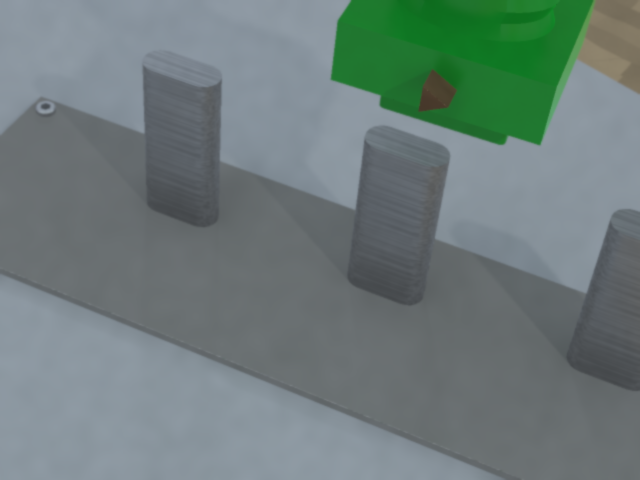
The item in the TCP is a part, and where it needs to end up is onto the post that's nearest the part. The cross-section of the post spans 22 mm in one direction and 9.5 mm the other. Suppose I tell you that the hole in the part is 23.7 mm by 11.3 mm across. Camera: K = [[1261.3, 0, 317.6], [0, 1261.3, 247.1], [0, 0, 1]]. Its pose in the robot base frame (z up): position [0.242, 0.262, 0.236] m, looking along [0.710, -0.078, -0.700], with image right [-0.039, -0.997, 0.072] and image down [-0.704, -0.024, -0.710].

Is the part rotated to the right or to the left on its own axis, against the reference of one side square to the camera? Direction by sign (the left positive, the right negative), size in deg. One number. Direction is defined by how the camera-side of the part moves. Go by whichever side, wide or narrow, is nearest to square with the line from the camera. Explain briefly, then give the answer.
Across its leading end, its midline runs from (390, 85) to (514, 124)
Square to the camera, that would run from (387, 92) to (516, 117)
So it's rolled about 10° to the left
Final answer: 10
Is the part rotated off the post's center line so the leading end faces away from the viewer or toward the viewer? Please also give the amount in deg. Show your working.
If it were straight, the part would be seen about 53° from end-on
It's seen about 52° from end-on
Its tail end leans 53 - 52 = 1° toward the viewer, so its leading end points away from the viewer
Final answer: 1 degree away
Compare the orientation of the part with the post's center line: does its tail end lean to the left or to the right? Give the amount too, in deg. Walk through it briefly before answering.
Leading end at (451, 104)
20 mm back along its center line: (466, 34)
If it were straight, that would be at (464, 33)
The difference has a component of 1.5 px to the right
At about 4.53 px/mm, that's 1.5 / 4.53 = 0.3 mm
Its tail end leans asin(0.3 / 20) = 1° that way, so its leading end points to the left
Final answer: 1 degree right
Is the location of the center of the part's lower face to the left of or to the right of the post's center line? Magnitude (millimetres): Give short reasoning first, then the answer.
Leading end at (451, 104), post at (407, 145)
Gap along the axis ≈ 17.8 mm
Pushed straight on, it lands at (440, 162)
Its miss has a component of 35.8 px to the right
Scale that way ≈ 4.11 px/mm
Offset = 35.8 / 4.11 = 8.7 mm
Final answer: 8.7 mm right
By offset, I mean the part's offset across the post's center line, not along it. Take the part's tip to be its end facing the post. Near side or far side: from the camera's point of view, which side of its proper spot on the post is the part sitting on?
Near side
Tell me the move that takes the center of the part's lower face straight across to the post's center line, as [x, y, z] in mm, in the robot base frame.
[6.0, 7.6, 0.0]
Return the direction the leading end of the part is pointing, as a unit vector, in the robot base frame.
[0.02, 0.01, -1.00]
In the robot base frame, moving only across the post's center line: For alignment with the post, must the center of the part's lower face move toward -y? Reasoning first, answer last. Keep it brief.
Move to the right ≈ -8.7 mm, along [-0.21, -0.98, 0.00]
Move away from the viewer ≈ 4.3 mm, along [0.98, -0.21, 0.00]
y: -8.7 × -0.98 + 4.3 × -0.21 = 7.6 mm
Final answer: No
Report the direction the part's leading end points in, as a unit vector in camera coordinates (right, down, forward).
[-0.09, 0.69, 0.72]
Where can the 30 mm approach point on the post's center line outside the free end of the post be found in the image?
(423, 45)
